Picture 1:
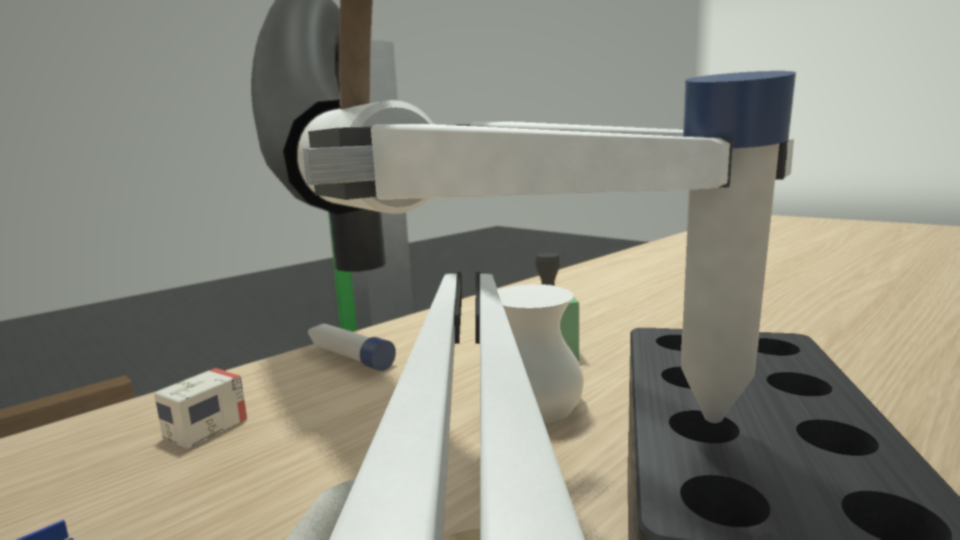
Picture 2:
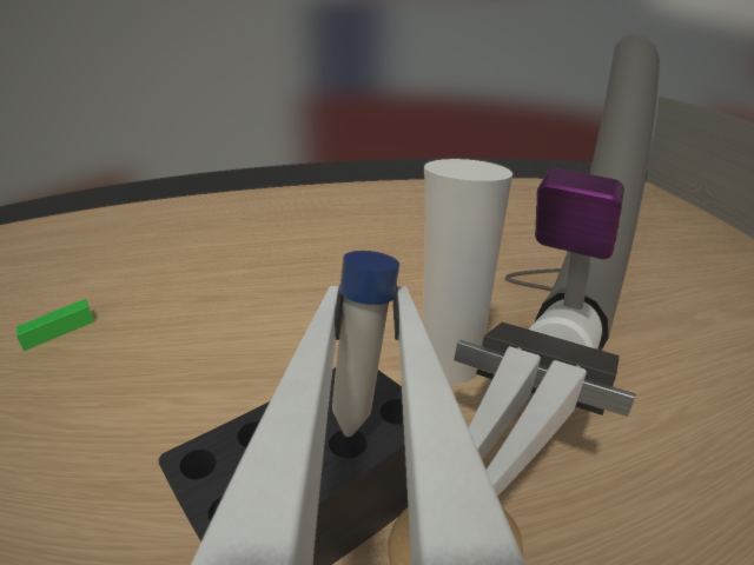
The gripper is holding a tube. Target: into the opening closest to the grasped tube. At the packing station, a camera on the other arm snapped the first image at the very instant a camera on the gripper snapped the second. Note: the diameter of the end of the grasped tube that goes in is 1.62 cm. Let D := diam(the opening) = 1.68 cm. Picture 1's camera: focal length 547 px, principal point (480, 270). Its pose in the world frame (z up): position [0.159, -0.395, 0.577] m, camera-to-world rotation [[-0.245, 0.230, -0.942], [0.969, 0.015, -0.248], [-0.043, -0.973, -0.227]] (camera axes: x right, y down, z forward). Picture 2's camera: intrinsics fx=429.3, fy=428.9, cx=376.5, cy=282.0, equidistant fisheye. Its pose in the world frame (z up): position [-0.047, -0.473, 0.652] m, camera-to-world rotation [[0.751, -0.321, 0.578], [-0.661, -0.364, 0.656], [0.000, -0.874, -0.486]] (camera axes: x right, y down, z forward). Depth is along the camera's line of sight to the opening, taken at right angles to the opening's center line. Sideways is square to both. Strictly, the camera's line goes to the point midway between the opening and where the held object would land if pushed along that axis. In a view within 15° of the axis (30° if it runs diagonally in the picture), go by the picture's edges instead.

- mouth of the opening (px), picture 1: (703, 425)
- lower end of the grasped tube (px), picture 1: (713, 417)
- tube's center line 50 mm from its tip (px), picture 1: (727, 225)
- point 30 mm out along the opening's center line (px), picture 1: (709, 313)
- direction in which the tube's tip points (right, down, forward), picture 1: [0.10, 0.92, 0.37]
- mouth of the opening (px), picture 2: (347, 443)
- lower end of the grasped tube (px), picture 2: (348, 433)
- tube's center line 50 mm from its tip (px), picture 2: (361, 336)
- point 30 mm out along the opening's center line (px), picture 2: (344, 394)
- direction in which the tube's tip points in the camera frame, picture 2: [-0.13, 0.91, 0.40]
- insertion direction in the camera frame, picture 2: [0.00, 0.87, 0.49]
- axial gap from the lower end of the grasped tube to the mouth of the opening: 3 mm
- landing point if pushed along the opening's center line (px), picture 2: (348, 438)
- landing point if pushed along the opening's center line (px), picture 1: (712, 430)

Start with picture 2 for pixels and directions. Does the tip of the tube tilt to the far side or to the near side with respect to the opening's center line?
near side

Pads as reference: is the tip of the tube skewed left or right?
left

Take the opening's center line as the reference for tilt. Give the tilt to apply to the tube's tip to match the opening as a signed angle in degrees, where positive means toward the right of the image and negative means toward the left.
+8°

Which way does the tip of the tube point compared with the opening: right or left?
Left

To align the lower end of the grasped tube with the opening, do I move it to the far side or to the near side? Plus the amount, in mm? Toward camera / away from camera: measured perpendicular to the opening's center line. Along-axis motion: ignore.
near side, 3 mm

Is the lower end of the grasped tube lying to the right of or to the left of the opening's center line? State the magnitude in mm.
0 mm

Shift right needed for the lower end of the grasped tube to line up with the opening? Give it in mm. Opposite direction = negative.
0

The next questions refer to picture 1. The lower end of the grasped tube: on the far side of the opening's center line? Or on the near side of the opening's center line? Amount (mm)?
near side, 2 mm
